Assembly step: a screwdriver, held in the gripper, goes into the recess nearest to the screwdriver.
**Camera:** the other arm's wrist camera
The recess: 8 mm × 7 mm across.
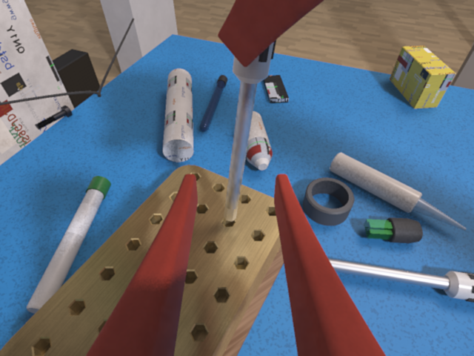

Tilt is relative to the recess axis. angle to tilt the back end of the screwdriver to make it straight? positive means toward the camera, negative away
+11°
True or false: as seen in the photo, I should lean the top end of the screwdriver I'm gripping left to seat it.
True
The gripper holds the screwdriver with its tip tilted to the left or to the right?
The tip is tilted to the left.
